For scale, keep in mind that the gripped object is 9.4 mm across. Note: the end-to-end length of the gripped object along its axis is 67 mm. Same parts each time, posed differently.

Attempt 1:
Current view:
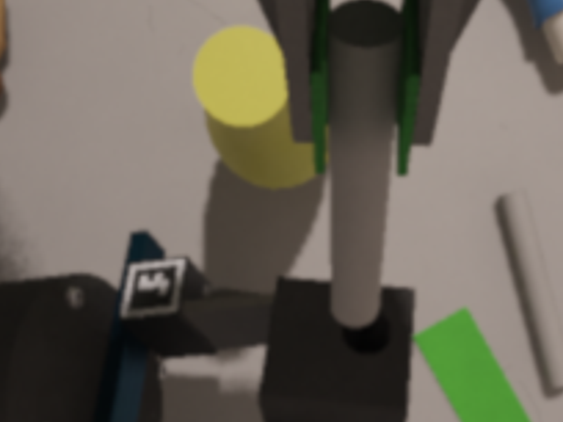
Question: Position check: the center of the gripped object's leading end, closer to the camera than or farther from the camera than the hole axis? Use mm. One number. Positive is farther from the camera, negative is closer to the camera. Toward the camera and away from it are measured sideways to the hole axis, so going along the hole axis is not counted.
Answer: 0.1
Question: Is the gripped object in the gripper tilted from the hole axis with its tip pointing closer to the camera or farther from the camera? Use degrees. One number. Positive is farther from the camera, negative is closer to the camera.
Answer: -4
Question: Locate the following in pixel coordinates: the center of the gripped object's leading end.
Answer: (354, 306)

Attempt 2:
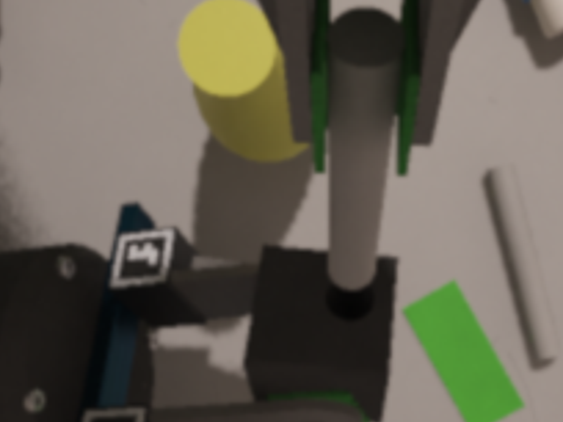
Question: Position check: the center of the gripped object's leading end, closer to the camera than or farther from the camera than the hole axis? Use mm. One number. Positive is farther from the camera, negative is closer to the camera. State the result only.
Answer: 1.4
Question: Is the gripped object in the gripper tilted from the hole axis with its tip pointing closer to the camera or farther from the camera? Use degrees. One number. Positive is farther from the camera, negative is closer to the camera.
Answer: 4
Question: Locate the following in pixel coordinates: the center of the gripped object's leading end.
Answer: (351, 268)
